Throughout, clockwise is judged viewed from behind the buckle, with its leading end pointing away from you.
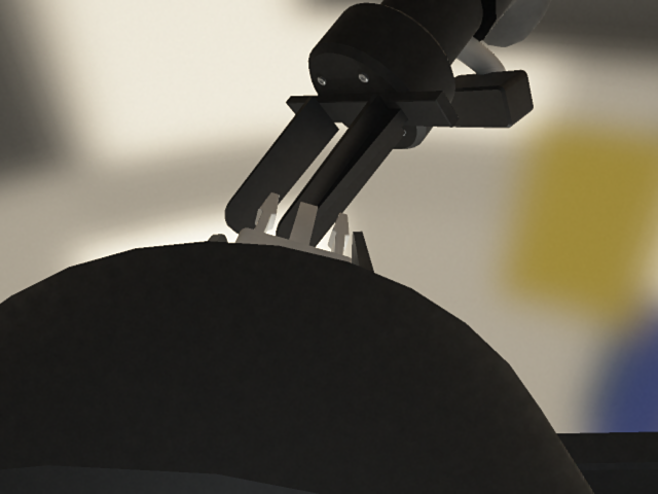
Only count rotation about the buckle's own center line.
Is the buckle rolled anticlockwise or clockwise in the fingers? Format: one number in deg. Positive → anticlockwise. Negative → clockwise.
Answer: -17

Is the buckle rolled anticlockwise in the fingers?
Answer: No
